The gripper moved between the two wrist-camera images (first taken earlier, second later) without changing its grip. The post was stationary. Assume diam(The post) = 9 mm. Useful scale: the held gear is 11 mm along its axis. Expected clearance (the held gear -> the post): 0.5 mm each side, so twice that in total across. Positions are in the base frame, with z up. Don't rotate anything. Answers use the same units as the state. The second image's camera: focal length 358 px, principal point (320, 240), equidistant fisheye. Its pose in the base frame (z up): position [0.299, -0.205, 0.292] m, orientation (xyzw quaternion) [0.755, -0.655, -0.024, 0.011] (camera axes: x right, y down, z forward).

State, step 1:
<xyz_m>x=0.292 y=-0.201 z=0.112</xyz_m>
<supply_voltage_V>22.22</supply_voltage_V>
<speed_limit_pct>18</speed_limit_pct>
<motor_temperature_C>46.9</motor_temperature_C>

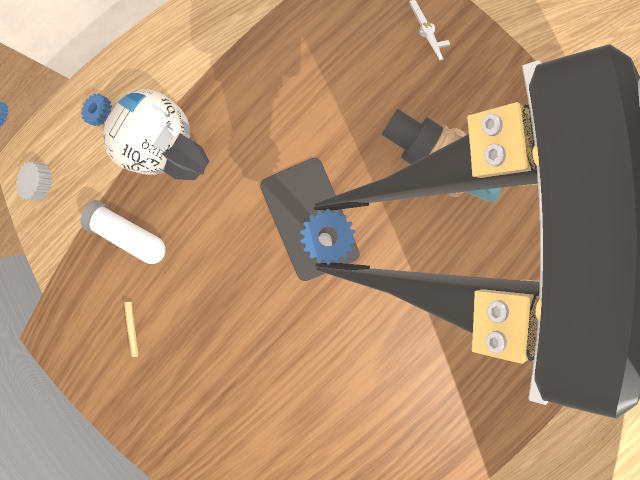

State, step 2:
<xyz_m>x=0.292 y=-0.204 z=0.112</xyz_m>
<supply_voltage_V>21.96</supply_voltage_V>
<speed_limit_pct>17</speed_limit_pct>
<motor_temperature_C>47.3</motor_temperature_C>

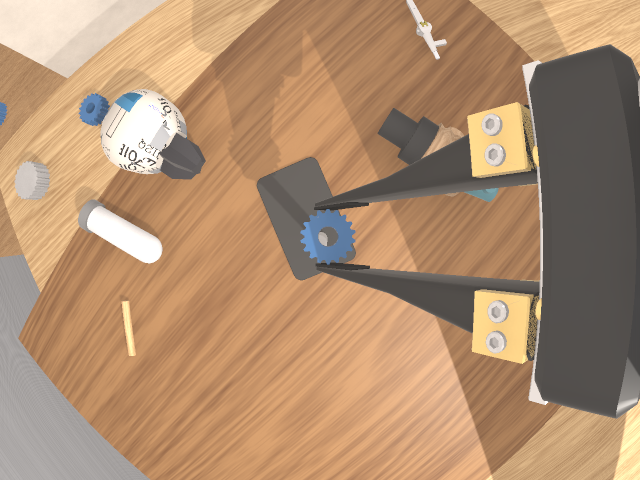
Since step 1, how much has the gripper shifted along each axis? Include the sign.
x=0.000 y=-0.003 z=0.000
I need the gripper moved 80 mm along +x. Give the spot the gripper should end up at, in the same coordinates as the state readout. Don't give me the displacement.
x=0.372 y=-0.204 z=0.112
